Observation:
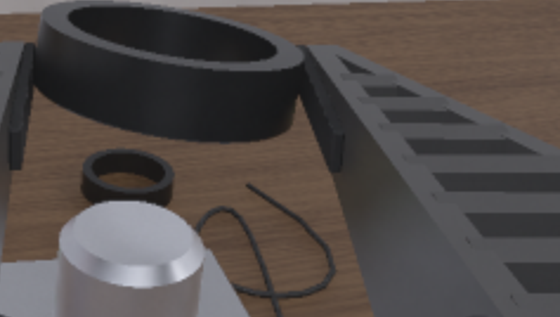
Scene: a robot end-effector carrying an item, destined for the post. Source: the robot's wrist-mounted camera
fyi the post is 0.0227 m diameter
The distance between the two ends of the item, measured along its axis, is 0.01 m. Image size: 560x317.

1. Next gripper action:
Swing the item's top 3 degrees left and 7 degrees towards the camera, pivoting on its bottom. Then push it straight on.
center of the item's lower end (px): [161, 95]
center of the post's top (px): [133, 231]
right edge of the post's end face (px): [192, 238]
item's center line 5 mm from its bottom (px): [166, 63]
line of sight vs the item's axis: 74 degrees
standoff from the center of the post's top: 23 mm
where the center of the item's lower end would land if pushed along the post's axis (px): [147, 237]
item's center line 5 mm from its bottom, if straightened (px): [164, 64]
